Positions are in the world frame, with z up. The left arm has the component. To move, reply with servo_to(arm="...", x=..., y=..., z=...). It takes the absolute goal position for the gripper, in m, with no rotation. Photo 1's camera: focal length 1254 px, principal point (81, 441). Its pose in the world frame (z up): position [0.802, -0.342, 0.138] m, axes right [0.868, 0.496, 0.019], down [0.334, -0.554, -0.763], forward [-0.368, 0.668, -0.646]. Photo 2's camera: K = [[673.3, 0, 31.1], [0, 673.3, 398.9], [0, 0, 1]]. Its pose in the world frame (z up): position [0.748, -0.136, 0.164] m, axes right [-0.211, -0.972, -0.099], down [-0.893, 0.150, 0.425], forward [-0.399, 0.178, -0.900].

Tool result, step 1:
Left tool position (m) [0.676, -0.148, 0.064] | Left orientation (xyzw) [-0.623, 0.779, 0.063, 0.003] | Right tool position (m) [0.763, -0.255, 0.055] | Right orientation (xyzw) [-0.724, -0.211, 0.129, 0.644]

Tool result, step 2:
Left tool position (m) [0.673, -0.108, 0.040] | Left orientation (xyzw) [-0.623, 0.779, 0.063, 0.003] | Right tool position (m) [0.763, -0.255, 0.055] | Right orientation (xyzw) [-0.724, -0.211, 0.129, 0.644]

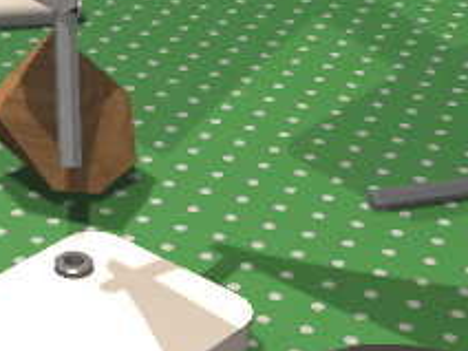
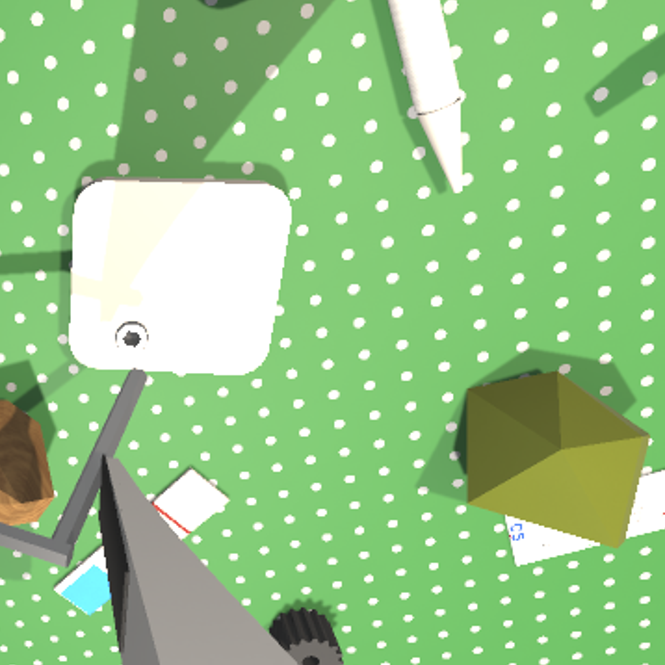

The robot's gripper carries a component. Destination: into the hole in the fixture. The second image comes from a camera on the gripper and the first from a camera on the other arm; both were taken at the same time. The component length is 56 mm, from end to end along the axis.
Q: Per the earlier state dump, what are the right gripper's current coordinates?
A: [0.763, -0.255, 0.055]
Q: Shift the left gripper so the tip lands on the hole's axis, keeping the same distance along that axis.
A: servo_to(arm="left", x=0.674, y=-0.107, z=0.040)
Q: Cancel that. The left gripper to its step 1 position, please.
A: servo_to(arm="left", x=0.676, y=-0.148, z=0.064)
